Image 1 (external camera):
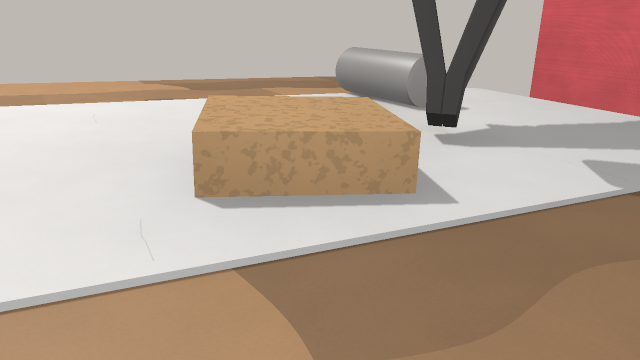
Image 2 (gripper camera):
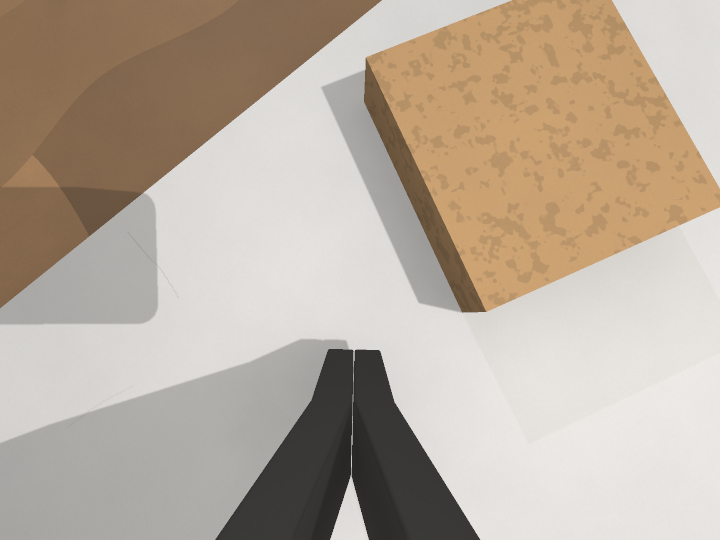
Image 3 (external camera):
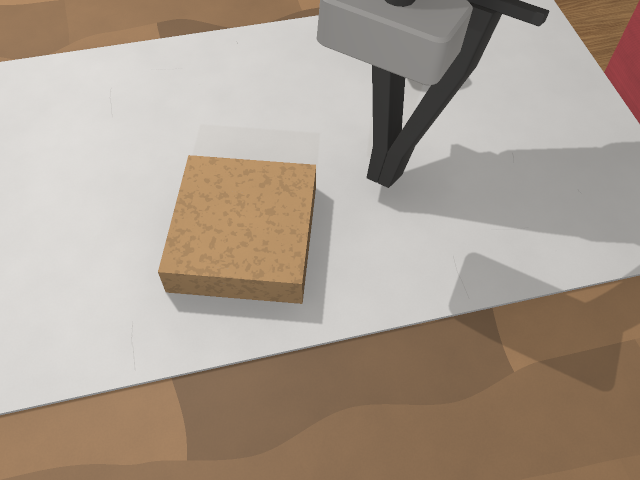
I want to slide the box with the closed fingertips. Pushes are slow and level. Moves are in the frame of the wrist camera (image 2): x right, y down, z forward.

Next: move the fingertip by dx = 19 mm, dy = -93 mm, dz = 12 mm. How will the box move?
It slides, and turns clockwise by about 25° (seen from above).

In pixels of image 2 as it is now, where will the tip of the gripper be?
(413, 84)

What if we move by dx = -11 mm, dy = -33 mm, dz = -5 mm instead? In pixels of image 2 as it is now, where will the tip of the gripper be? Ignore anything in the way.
(311, 270)
